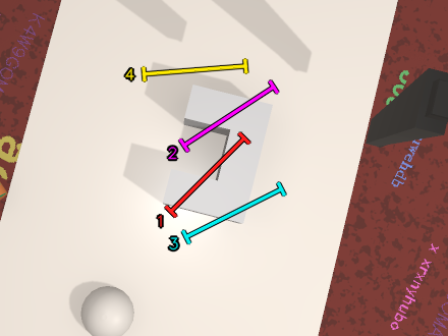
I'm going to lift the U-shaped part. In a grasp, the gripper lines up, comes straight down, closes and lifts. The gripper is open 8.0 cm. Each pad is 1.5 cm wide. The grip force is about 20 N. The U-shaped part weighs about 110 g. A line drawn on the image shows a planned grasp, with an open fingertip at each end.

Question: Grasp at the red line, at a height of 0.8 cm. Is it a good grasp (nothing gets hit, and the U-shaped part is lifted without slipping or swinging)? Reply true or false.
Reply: false
